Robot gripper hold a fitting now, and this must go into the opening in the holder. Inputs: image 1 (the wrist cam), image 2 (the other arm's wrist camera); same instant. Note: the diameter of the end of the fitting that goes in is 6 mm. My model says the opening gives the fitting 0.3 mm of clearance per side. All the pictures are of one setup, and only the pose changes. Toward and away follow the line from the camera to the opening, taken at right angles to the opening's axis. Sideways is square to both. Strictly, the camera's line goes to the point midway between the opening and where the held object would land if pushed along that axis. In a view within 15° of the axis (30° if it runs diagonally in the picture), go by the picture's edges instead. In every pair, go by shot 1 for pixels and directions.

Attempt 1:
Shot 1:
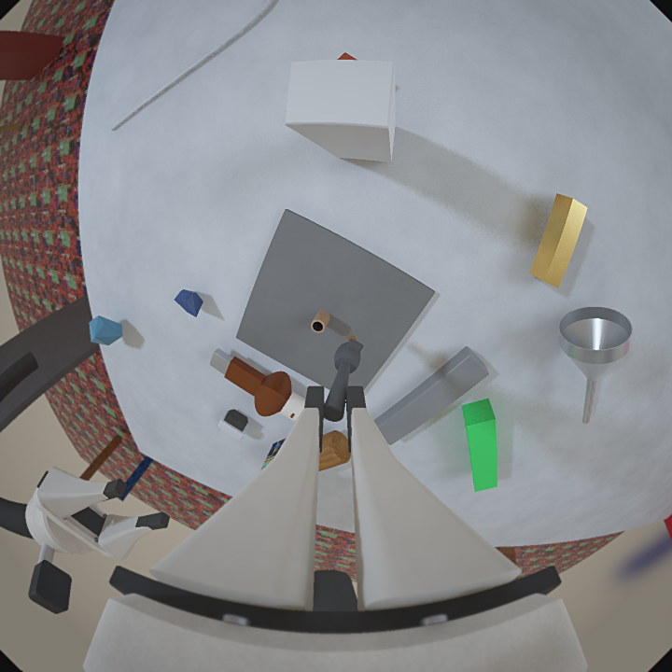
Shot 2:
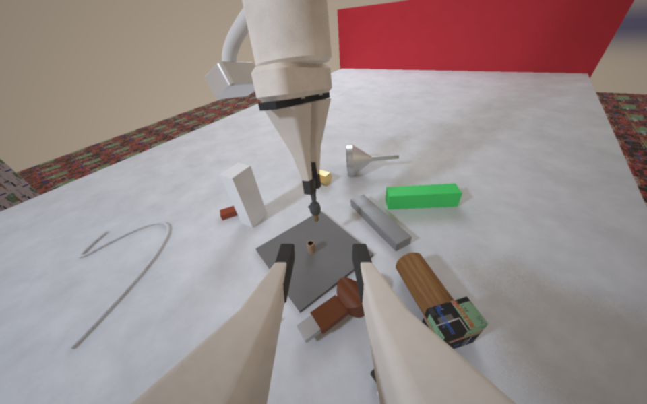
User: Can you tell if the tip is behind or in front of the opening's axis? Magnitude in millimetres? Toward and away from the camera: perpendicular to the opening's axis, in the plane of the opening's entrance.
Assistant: 10.8 mm in front
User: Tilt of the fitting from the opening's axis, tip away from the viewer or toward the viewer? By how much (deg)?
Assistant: 1° toward

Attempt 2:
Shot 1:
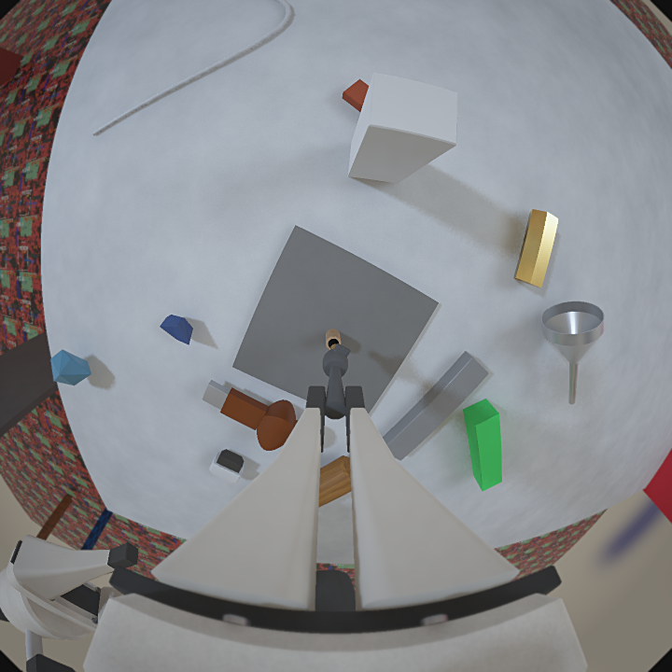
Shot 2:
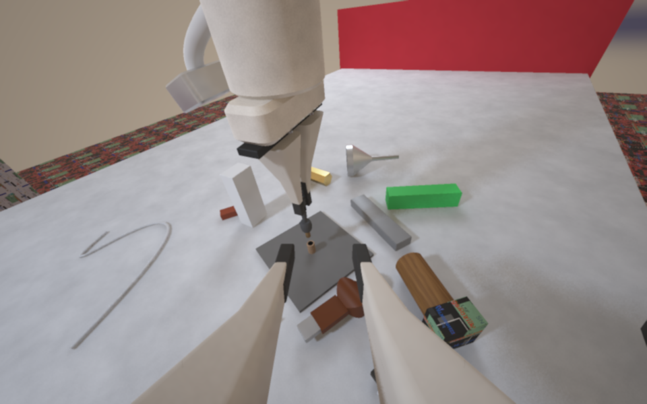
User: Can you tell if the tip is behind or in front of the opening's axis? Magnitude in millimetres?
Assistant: 1.5 mm in front
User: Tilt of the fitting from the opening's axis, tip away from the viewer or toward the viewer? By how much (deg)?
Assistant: 2° toward

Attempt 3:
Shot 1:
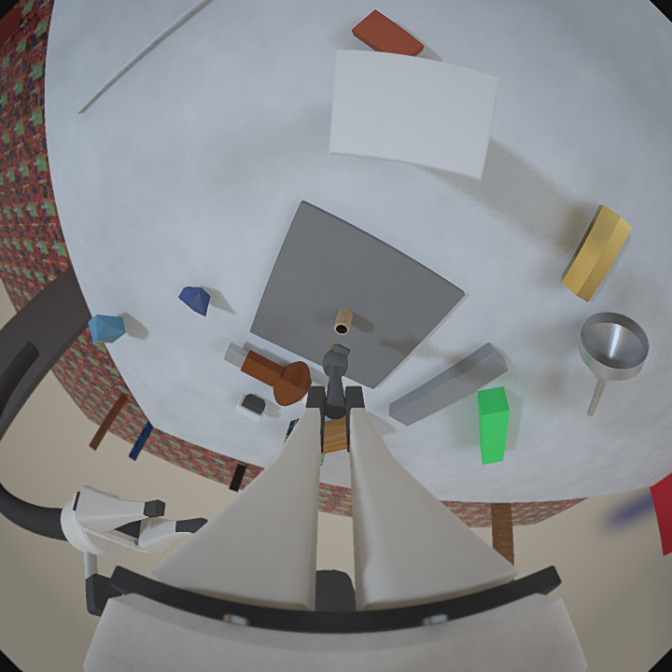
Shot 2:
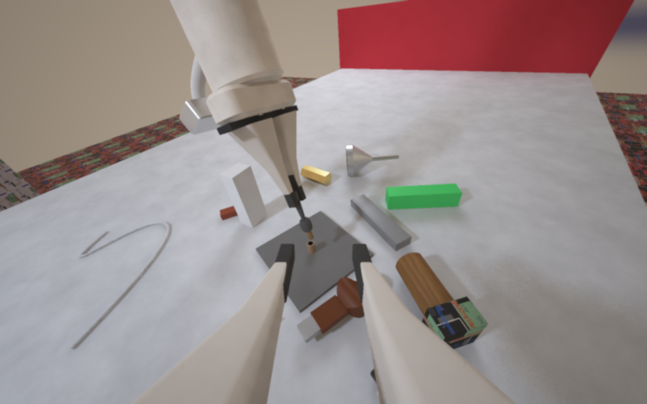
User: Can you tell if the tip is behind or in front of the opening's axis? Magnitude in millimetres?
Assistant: 4.8 mm behind
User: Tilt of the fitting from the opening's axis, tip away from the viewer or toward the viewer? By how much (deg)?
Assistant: 21° away

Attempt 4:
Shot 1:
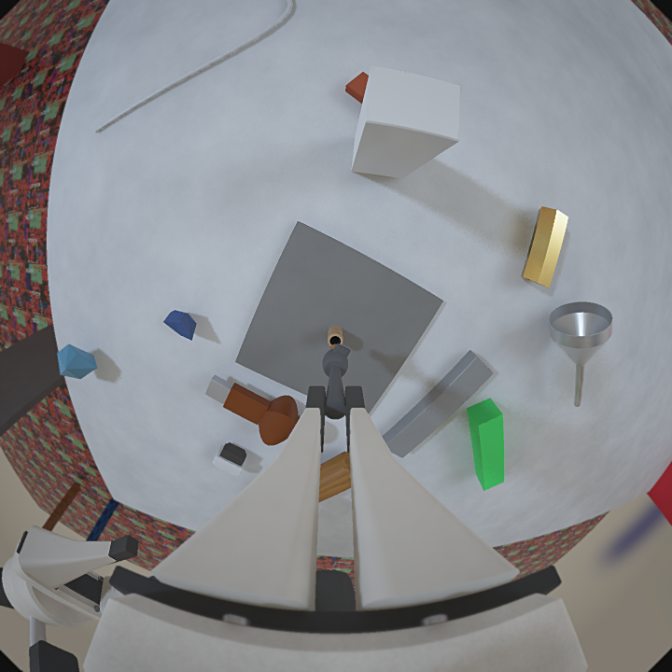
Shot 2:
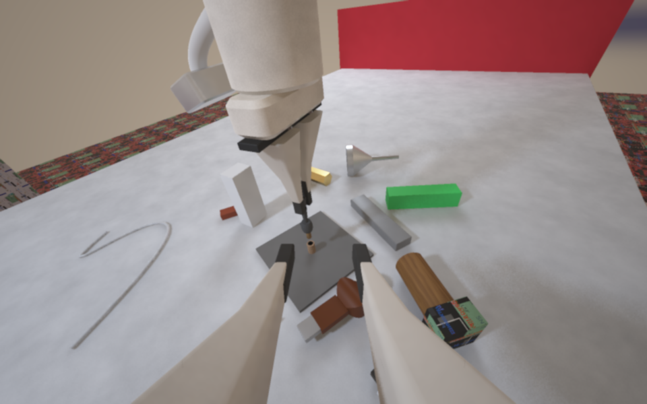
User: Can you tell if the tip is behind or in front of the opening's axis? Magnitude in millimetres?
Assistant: 0.0 mm
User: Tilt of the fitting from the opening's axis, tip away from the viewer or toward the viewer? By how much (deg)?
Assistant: 0°

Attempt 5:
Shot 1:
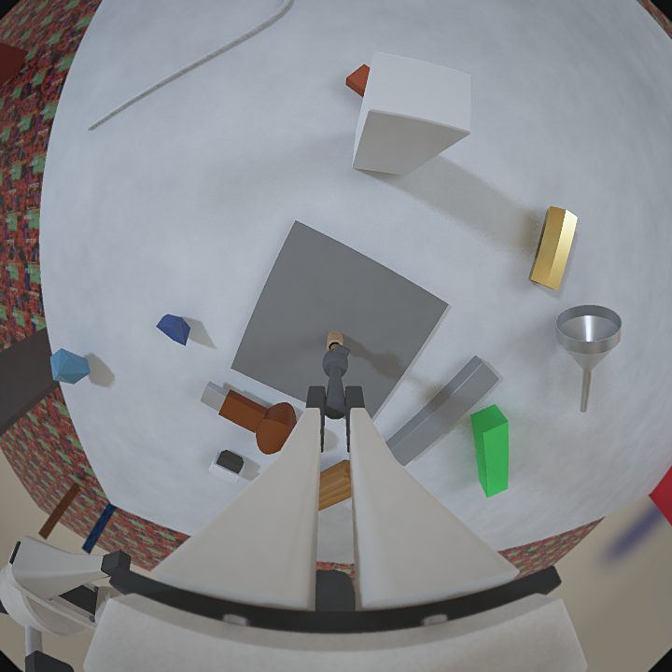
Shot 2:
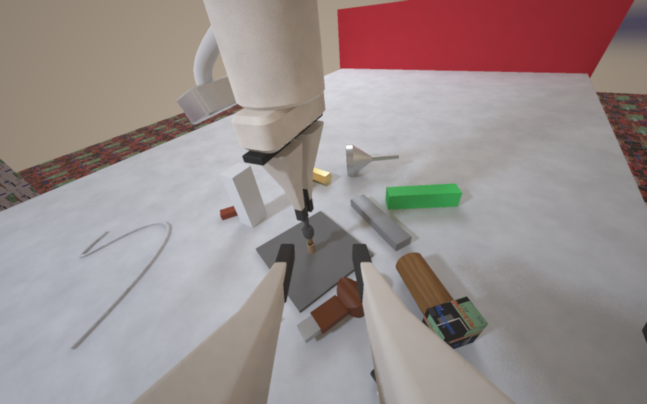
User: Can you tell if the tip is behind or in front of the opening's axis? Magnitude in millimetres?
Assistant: 0.1 mm behind
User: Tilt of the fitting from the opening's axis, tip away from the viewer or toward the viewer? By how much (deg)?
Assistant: 0°
